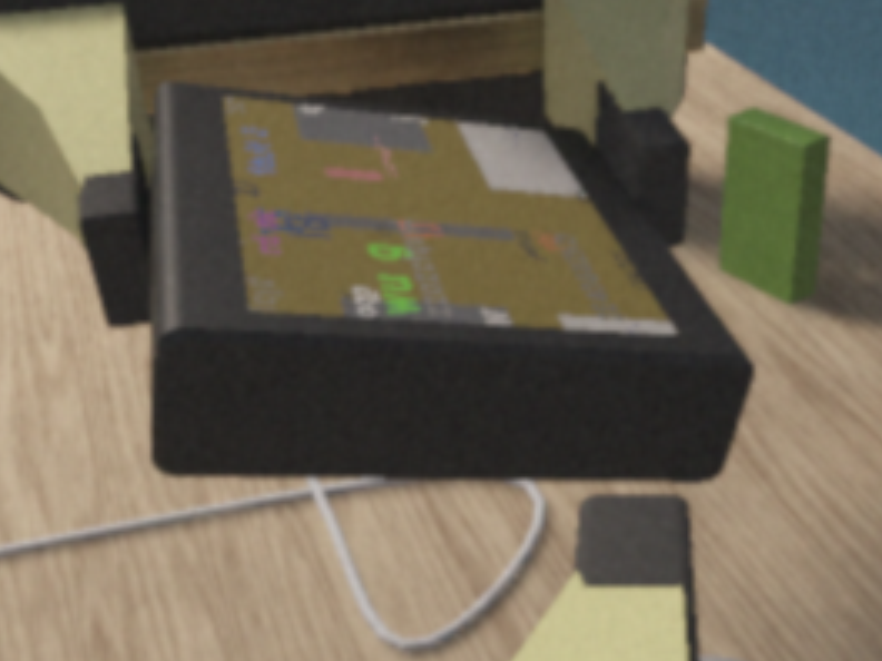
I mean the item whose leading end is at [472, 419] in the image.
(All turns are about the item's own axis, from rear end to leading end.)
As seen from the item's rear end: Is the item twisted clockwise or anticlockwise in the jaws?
anticlockwise

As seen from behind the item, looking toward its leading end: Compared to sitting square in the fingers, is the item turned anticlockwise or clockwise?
anticlockwise

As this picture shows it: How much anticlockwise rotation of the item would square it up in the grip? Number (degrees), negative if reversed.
13.6
